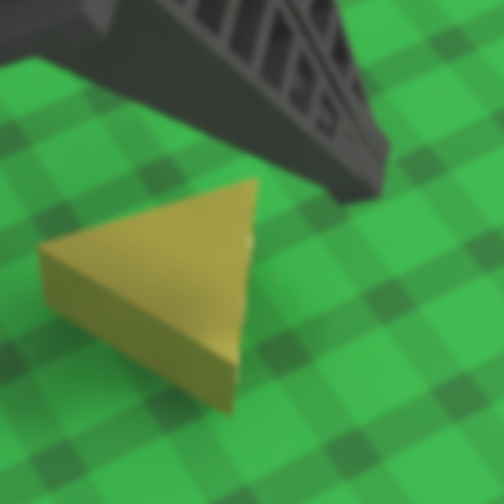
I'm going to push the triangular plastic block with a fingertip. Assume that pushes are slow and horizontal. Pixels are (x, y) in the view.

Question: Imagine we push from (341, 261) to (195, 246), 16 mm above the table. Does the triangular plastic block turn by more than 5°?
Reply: Yes.

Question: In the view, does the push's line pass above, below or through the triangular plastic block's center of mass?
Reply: Above it

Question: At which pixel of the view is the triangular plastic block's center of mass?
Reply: (176, 290)

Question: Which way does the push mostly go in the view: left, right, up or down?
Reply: left
